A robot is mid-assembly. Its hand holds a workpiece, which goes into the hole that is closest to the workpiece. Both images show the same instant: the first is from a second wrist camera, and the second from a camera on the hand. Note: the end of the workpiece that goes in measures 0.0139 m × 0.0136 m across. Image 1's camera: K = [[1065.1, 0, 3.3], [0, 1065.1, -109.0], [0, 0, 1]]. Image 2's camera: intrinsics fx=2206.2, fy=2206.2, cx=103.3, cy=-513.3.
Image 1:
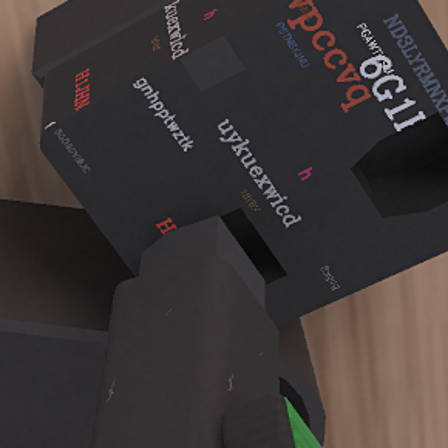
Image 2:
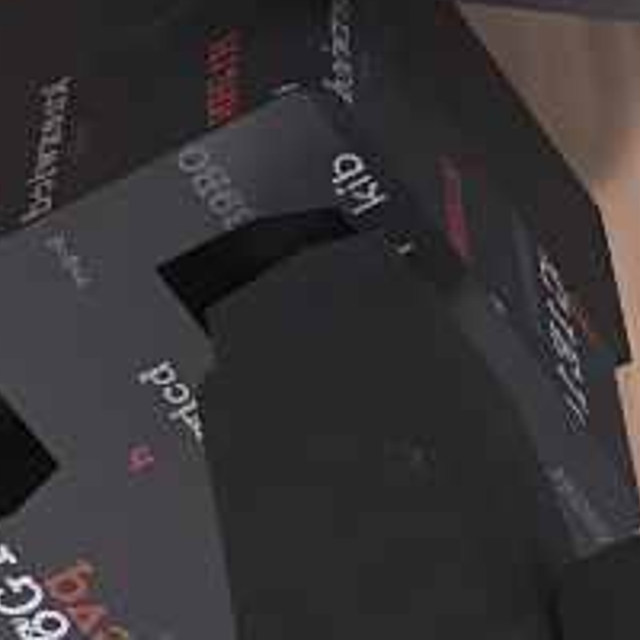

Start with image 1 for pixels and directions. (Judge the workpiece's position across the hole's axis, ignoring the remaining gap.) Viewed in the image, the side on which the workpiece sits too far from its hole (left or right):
Left
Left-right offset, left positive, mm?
3 mm
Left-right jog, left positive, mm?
-3 mm
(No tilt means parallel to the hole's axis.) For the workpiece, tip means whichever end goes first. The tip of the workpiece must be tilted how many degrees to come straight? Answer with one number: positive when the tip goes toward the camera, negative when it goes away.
-5°
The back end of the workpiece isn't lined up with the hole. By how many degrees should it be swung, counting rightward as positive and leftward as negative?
+9°
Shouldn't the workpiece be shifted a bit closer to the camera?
No
